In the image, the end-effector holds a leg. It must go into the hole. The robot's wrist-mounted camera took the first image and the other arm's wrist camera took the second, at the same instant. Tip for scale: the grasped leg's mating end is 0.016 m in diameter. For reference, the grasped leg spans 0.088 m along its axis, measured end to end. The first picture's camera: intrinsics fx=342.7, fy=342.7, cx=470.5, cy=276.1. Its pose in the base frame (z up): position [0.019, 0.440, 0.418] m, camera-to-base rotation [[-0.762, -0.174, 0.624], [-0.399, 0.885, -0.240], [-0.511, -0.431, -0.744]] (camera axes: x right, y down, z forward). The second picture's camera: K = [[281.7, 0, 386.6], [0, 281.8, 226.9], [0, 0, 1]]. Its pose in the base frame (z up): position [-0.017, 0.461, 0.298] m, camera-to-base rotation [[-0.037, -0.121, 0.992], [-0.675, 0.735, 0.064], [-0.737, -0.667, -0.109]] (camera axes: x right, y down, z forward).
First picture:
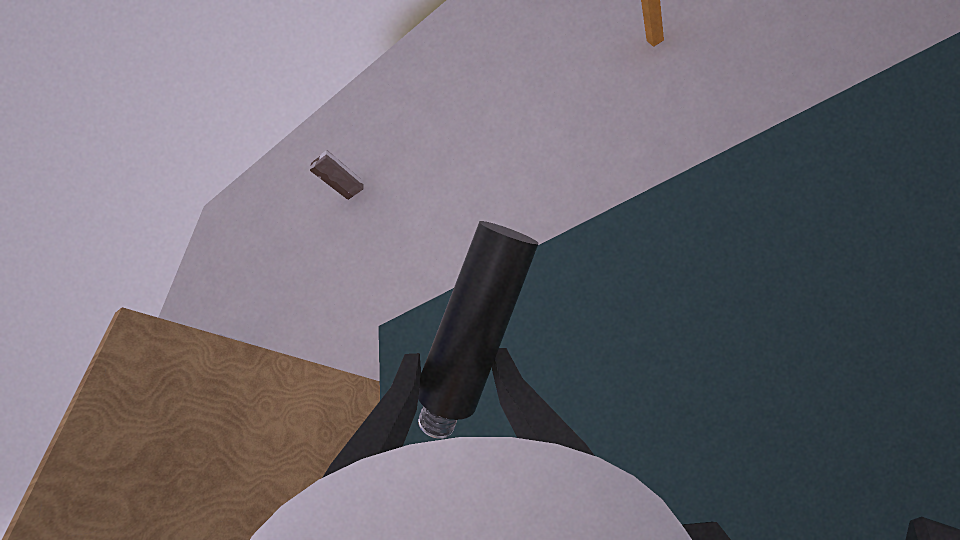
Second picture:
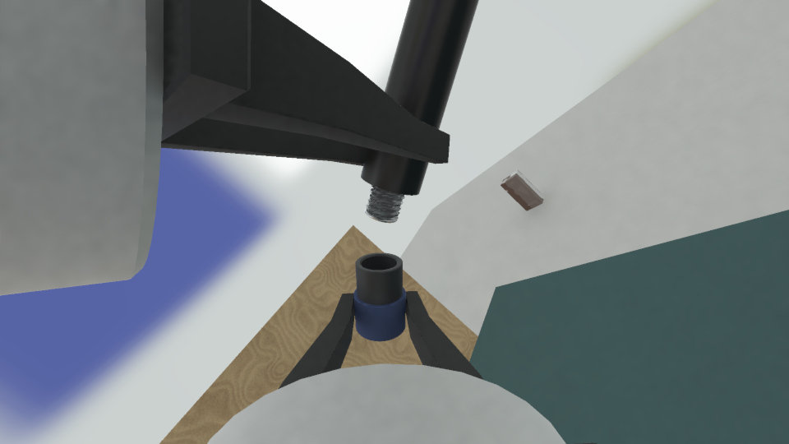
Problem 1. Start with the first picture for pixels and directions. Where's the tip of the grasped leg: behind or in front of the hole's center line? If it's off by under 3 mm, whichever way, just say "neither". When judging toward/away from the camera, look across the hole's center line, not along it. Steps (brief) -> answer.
The first picture: tip at (435,425), hole at (434,462)
The second picture: tip at (380,215), hole at (379,261)
Let g be the gap along the axis, d the offset away from the first picture's camera, and s the offset to the right in the first picture
s ≈ 0.0 mm
In the first picture it looks 14.0 mm out along the axis: 0.57 g + 0.82 d = 14.0
In the second picture it looks 20.5 mm out along the axis: 0.91 g + 0.29 d - 0.3 s = 20.5
Solving: g = 21.9 mm, d = 1.8 mm
Answer: neither

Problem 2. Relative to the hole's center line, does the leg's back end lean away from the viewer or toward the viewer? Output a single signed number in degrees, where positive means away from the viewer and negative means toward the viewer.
9

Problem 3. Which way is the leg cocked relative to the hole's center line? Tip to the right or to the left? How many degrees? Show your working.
Tip at (435,425)
50 mm back along its center line: (474,323)
If it were straight, that would be at (439,328)
The difference has a component of 35.4 px to the right
At about 2.67 px/mm, that's 35.4 / 2.67 = 13.3 mm
Its back end leans asin(13.3 / 50) = 15° that way, so its tip points to the left
Answer: left, 15°
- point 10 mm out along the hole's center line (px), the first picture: (434,447)
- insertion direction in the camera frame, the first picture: [-0.07, 0.89, 0.45]
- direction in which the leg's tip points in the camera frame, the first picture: [-0.33, 0.90, 0.28]
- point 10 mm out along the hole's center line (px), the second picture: (378,241)
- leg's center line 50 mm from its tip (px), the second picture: (415,99)
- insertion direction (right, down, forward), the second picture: [0.02, 0.95, 0.30]
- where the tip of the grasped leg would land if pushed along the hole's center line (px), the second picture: (381,260)
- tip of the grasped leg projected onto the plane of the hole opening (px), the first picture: (434,458)
